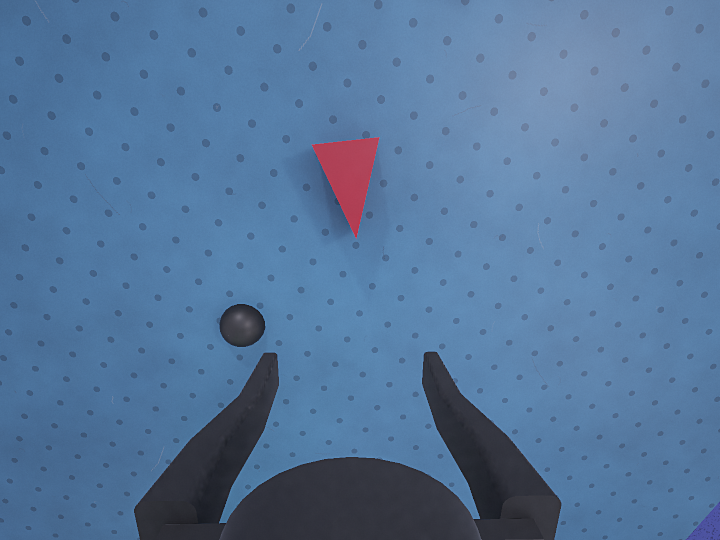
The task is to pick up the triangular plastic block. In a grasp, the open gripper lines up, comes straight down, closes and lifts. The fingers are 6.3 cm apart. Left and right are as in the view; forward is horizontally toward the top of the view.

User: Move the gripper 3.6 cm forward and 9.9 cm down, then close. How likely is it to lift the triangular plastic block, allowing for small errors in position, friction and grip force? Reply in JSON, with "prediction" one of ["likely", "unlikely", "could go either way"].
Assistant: {"prediction": "could go either way"}

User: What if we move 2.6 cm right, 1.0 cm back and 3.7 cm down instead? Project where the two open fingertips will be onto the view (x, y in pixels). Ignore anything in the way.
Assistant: (340, 348) and (456, 347)

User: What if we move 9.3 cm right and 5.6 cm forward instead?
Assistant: (505, 242) and (660, 243)

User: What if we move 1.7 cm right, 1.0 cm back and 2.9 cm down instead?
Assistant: (322, 357) and (443, 356)

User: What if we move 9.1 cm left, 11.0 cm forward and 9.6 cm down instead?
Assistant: (143, 120) and (250, 121)

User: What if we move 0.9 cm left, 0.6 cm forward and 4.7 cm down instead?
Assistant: (277, 313) and (390, 313)

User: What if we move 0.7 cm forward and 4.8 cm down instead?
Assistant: (293, 311) and (407, 310)
